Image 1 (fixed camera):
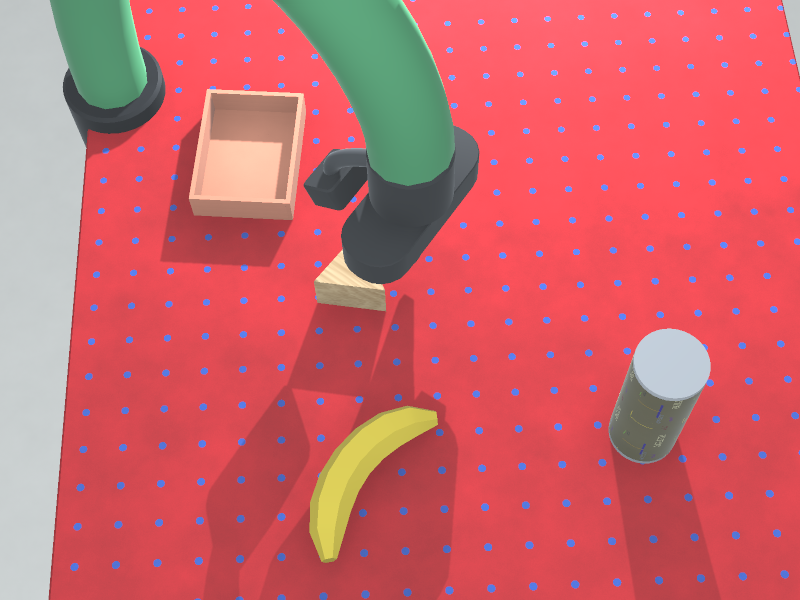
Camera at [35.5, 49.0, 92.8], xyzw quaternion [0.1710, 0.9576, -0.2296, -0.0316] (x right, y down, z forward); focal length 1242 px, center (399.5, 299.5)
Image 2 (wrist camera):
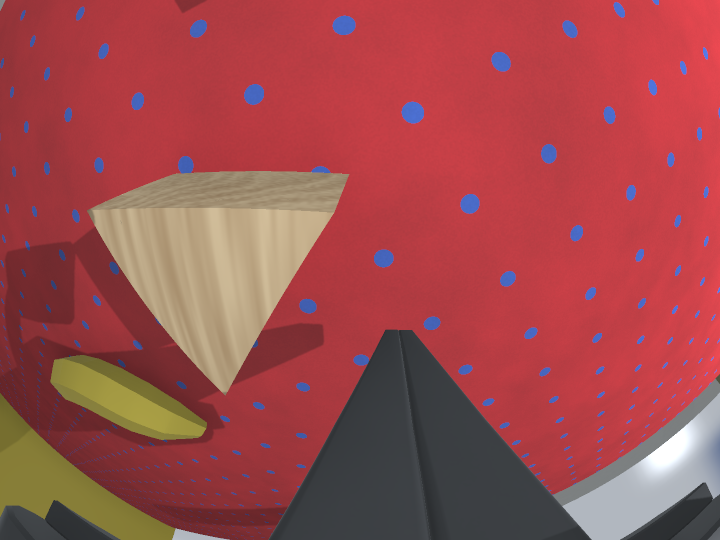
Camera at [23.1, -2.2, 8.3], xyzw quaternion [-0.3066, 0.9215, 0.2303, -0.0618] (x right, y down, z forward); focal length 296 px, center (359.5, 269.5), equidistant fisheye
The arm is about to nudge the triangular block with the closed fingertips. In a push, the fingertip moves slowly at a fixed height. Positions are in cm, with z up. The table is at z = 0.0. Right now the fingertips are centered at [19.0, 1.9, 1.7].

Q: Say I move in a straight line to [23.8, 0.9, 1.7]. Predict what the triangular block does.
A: It slides, and turns counterclockwise by about 35° (seen from above).

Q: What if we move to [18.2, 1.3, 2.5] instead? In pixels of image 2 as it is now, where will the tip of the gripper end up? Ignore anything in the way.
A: [435, 357]
